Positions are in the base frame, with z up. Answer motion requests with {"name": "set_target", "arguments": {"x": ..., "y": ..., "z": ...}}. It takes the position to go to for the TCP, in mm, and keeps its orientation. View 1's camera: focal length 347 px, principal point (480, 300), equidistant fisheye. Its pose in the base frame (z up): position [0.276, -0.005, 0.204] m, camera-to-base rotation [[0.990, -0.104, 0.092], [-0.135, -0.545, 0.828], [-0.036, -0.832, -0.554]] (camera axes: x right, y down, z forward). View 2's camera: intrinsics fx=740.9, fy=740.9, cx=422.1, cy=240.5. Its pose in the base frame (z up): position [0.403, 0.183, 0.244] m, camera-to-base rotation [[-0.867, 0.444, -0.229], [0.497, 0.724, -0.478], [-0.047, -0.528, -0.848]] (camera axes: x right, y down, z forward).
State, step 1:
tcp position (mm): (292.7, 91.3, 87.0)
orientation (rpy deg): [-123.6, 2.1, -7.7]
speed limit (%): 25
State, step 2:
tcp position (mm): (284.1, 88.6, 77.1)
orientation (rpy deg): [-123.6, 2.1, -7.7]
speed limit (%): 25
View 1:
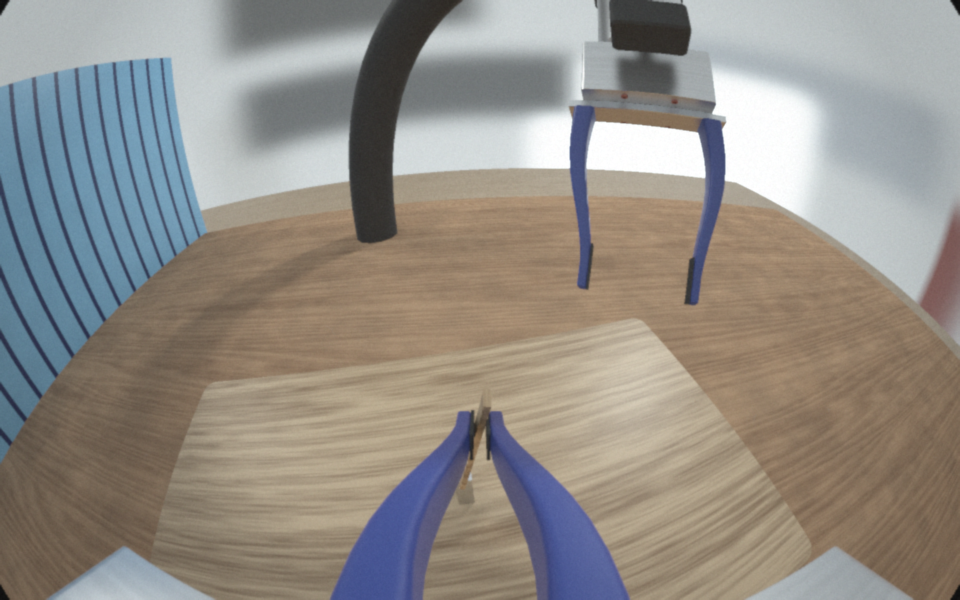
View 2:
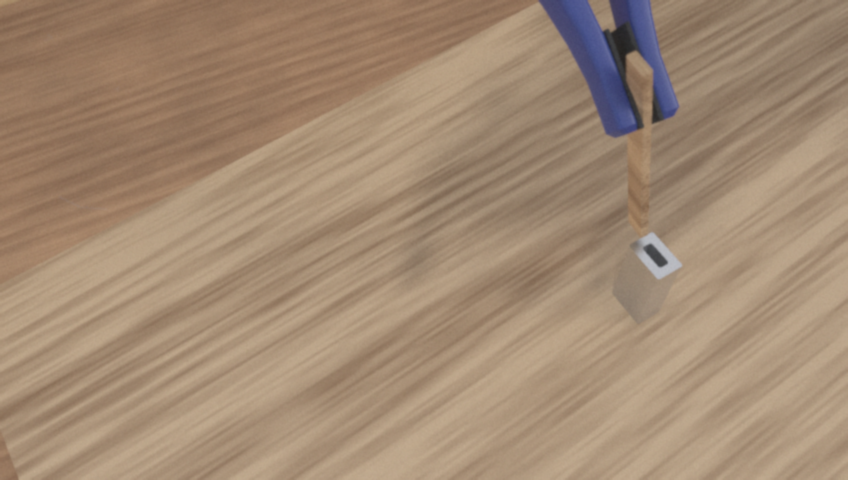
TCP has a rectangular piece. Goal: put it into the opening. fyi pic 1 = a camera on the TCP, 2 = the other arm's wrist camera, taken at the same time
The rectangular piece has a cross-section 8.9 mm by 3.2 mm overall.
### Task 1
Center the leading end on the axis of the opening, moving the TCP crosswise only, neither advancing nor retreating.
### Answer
{"name": "set_target", "arguments": {"x": 284.2, "y": 99.7, "z": 77.1}}
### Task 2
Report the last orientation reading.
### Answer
[-123.6, 2.1, -7.7]
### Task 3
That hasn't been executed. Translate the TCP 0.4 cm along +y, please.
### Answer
{"name": "set_target", "arguments": {"x": 284.1, "y": 92.6, "z": 77.1}}
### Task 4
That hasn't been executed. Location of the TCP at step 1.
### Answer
(292.7, 91.3, 87.0)
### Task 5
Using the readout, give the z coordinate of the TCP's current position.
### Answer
77.1
